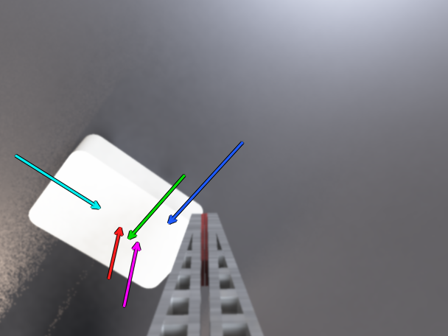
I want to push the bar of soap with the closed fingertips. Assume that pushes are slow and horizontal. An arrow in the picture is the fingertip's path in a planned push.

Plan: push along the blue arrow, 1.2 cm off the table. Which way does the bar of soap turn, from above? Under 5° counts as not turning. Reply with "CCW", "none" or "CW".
CW
